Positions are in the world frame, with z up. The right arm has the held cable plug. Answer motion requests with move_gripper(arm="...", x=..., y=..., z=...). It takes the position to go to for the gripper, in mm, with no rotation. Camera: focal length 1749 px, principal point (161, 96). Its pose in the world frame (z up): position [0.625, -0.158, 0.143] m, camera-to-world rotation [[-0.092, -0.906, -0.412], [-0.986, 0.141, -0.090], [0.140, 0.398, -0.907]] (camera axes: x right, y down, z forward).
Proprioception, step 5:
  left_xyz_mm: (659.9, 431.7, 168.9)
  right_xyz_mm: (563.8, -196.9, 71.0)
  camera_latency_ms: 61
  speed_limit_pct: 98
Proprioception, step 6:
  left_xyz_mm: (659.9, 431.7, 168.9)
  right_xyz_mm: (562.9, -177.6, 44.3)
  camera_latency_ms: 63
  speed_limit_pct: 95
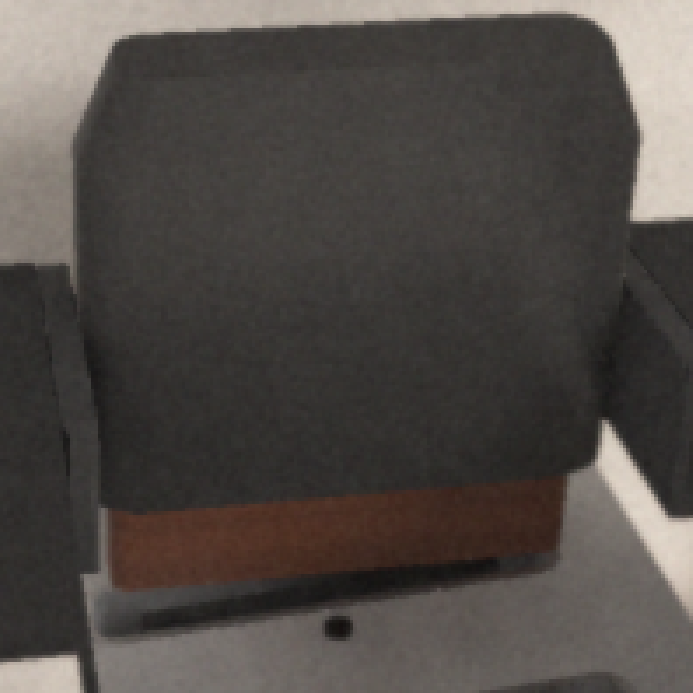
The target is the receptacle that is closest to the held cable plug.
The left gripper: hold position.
move_gripper(arm="left", x=659.9, y=431.7, z=168.9)

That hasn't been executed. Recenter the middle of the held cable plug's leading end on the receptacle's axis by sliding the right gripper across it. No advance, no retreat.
move_gripper(arm="right", x=562.9, y=-176.4, z=44.8)
